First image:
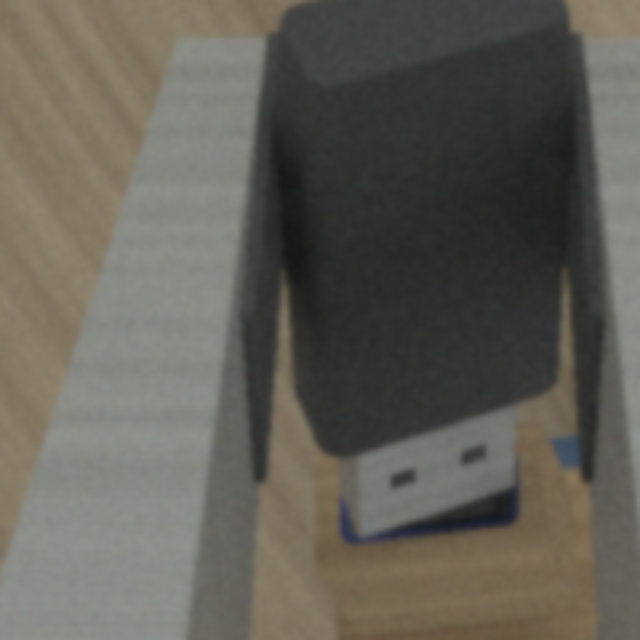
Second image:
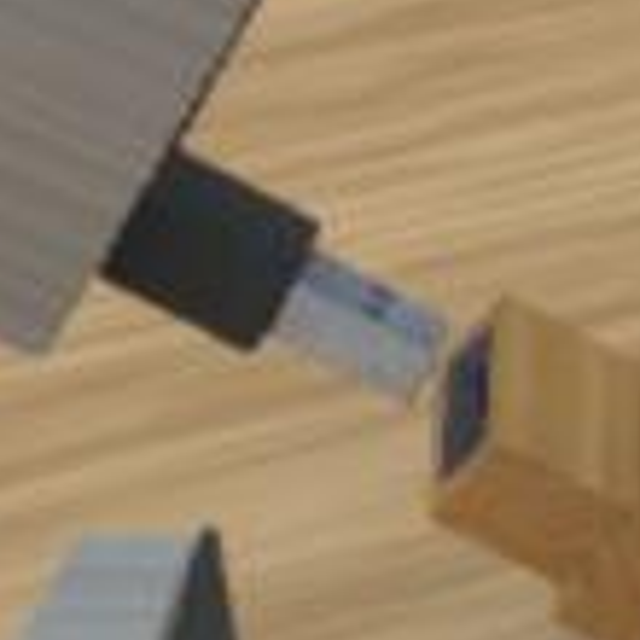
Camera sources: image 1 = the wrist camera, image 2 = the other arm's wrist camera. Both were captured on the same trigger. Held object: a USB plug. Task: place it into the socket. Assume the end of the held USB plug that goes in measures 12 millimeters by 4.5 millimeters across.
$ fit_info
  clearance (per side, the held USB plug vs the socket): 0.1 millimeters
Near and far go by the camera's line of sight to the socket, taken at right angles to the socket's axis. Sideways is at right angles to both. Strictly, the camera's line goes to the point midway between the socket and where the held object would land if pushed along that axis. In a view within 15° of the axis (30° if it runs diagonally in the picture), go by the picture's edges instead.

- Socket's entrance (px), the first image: (428, 496)
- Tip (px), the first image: (427, 488)
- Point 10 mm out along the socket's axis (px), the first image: (395, 439)
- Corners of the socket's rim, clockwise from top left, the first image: (348, 476), (508, 456), (511, 517), (348, 536)
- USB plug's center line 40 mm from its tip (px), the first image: (425, 97)
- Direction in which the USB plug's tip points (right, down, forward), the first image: [0.00, 0.73, 0.68]
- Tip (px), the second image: (431, 362)
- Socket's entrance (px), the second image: (466, 402)
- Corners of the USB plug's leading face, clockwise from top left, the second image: (451, 317), (437, 357), (410, 408), (425, 366)
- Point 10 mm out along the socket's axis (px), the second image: (355, 345)
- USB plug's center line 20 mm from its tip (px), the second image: (193, 238)
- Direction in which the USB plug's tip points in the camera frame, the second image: [0.87, 0.46, 0.19]
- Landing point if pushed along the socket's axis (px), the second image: (476, 385)
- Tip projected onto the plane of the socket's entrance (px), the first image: (440, 511)

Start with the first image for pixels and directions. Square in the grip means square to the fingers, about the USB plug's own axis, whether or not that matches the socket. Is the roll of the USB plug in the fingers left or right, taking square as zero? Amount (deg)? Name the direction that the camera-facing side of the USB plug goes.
Right, 22°

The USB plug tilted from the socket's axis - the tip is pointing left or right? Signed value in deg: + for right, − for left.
-17

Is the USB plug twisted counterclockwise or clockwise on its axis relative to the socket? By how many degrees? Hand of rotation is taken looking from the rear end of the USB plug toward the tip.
Counterclockwise, 22°

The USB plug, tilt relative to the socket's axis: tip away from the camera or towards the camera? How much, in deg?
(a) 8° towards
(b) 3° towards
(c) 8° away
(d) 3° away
b

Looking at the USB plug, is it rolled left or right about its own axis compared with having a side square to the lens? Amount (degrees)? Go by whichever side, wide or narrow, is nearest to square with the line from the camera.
Right, 21°

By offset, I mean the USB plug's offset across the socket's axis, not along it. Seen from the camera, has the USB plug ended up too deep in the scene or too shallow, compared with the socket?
Too shallow

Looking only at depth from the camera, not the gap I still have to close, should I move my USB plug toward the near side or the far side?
Toward the far side.
